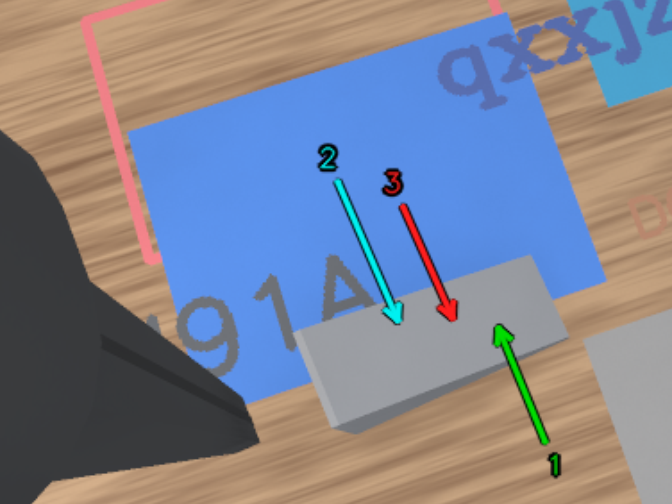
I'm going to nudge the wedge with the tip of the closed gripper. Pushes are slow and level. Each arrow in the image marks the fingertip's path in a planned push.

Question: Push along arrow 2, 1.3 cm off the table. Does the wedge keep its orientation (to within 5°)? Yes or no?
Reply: Yes
